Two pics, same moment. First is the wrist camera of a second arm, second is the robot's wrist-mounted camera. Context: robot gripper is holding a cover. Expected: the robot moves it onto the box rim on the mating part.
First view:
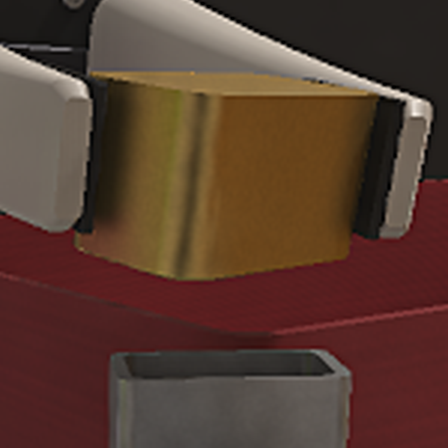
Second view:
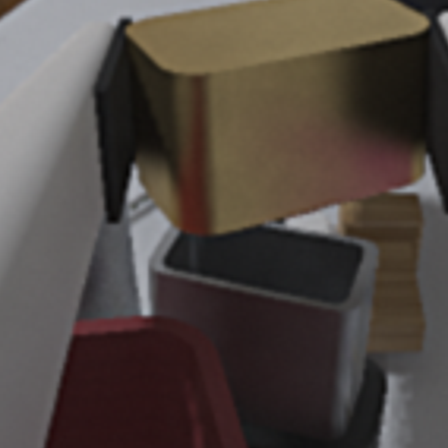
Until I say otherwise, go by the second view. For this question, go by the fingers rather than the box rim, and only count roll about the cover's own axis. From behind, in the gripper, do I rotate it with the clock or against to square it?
with

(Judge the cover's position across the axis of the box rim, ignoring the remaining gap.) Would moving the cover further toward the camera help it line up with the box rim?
No

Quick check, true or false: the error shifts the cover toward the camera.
True

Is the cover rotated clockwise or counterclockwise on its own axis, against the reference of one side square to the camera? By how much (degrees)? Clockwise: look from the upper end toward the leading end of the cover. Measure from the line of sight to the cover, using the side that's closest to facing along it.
counterclockwise, 24°

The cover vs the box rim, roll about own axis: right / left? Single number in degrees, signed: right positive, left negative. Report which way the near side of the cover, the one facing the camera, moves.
40

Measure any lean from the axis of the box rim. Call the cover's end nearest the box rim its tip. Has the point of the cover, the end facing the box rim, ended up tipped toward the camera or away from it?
Toward the camera
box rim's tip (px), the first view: [226, 364]
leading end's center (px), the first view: [213, 251]
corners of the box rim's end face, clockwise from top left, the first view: [108, 352], [323, 348], [356, 376], [118, 381]
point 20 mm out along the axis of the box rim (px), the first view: [231, 202]
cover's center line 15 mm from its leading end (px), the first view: [231, 126]
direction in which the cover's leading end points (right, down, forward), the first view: [-0.08, 0.92, 0.38]
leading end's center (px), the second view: [281, 175]
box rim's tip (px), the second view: [264, 256]
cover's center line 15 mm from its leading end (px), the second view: [278, 64]
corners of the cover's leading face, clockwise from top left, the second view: [127, 169], [359, 119], [440, 179], [184, 244]
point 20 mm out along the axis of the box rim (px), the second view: [271, 128]
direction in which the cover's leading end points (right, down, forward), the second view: [0.03, 0.96, 0.27]
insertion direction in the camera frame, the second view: [-0.04, 0.93, 0.38]
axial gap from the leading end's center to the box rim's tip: 14.1 mm
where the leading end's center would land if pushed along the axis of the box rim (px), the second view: [276, 264]
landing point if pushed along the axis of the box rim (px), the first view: [209, 362]
